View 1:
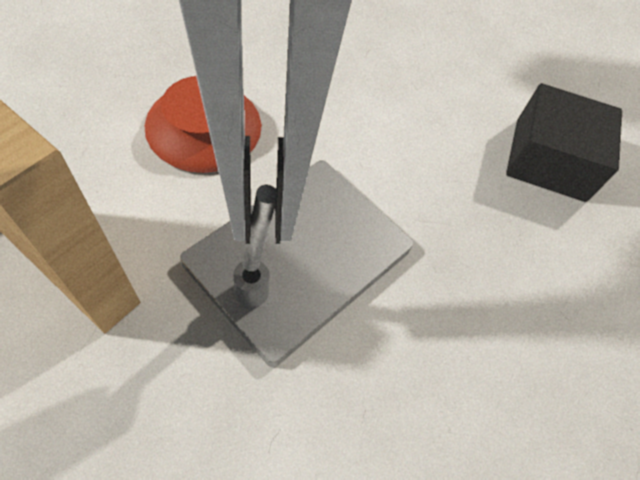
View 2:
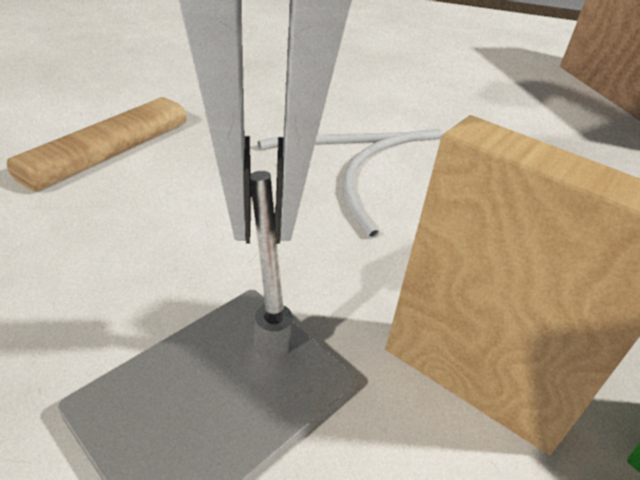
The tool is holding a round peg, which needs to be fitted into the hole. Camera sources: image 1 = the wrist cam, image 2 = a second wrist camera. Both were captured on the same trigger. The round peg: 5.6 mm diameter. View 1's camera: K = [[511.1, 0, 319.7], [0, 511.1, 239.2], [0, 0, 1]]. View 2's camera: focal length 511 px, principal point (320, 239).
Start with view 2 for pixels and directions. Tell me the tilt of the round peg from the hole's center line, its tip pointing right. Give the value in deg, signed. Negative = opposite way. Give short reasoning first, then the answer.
Tip at (274, 307)
30 mm back along its center line: (265, 226)
If it were straight, that would be at (277, 231)
The difference has a component of 12.1 px left
At about 3.71 px/mm, that's 12.1 / 3.71 = 3.3 mm
Its upper end leans asin(3.3 / 30) = 6° that way, so its tip points right
Final answer: 6
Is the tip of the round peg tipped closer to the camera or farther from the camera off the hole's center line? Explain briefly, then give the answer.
Tip at (274, 307)
30 mm back along its center line: (265, 226)
If it were straight, that would be at (277, 231)
The difference has a component of 5.4 px farther from the camera
At about 2.32 px/mm, that's 5.4 / 2.32 = 2.3 mm
Its upper end leans asin(2.3 / 30) = 4° that way, so its tip points closer to the camera
Final answer: closer
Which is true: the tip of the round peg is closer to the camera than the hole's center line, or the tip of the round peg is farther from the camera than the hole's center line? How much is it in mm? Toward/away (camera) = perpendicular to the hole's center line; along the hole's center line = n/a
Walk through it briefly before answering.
View 2: tip at (274, 307), hole at (273, 316)
View 1: tip at (251, 263), hole at (251, 275)
Let g be the gap along the axis, d the offset away from view 2's camera, and s the offset to the right in view 2
s ≈ 0.1 mm
In view 2 it looks 2.9 mm out along the axis: 0.66 g + 0.75 d = 2.9
In view 1 it looks 3.9 mm out along the axis: 0.43 g - 0.9 d + 0.09 s = 3.9
Solving: g = 6.0 mm, d = -1.4 mm
Final answer: closer, 1.4 mm
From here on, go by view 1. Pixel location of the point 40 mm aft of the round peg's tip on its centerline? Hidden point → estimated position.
(264, 204)
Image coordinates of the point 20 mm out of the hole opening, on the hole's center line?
(250, 246)
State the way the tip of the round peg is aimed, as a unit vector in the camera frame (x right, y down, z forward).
[-0.21, 0.42, 0.89]
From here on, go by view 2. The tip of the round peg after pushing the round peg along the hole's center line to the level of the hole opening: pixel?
(274, 320)
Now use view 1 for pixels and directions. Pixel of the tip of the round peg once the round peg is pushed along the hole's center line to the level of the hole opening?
(251, 271)
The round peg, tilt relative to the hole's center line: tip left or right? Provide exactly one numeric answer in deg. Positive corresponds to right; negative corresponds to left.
-6
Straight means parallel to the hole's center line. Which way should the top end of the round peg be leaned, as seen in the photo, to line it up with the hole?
Left
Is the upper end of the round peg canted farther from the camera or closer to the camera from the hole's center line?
closer
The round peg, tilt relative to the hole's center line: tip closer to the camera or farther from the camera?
farther
